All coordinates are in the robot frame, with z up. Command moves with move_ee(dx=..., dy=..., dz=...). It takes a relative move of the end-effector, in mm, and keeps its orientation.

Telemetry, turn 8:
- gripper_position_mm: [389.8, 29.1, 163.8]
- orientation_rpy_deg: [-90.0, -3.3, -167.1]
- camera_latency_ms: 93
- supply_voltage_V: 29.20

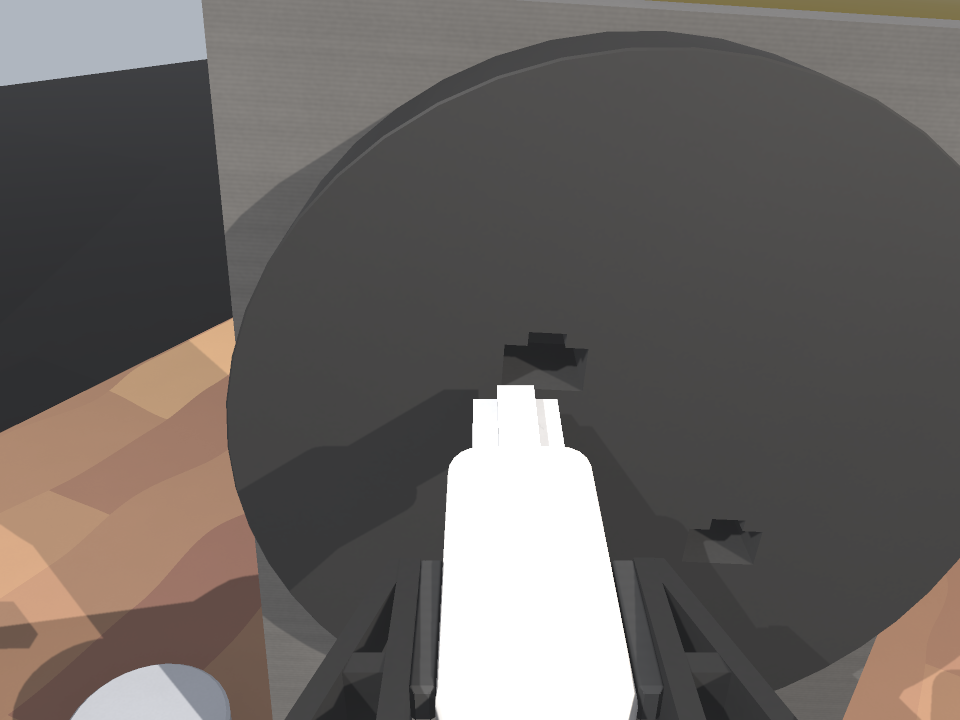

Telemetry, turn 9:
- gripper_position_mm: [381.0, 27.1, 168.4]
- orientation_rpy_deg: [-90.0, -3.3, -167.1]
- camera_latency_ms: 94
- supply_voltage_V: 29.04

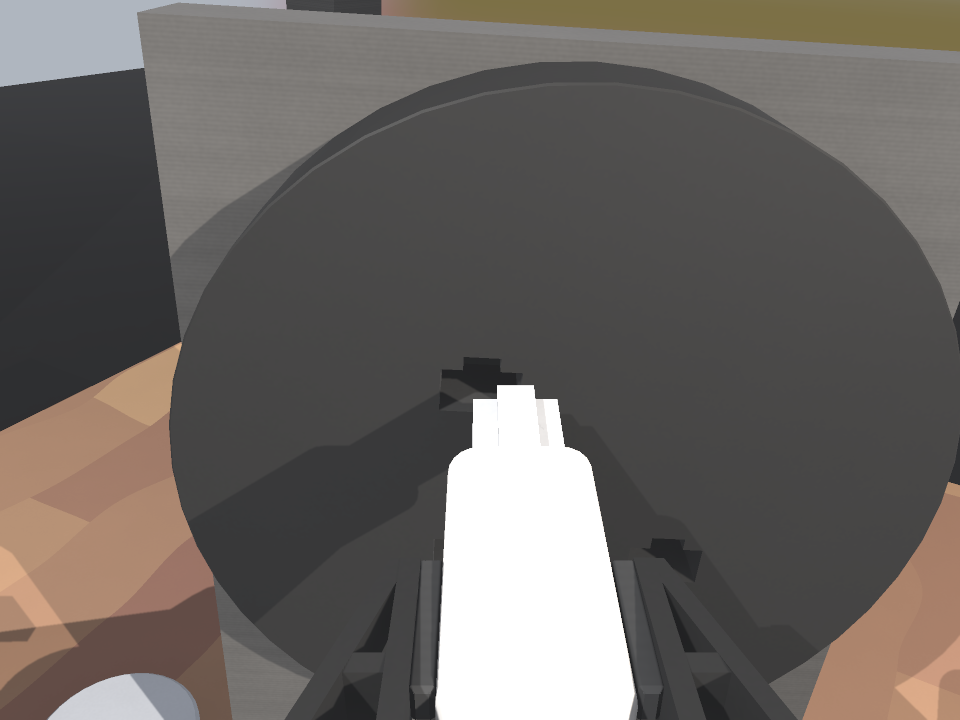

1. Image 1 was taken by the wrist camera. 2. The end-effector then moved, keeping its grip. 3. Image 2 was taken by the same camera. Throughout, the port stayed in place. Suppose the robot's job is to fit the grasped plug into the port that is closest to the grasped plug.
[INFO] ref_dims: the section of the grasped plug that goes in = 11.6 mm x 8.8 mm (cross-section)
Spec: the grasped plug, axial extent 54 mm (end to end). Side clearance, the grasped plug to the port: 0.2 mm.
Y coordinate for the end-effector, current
27.1

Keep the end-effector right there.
move_ee(dx=0.0, dy=0.0, dz=0.0)

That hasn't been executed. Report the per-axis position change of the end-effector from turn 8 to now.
[-8.8, -2.0, 4.6]
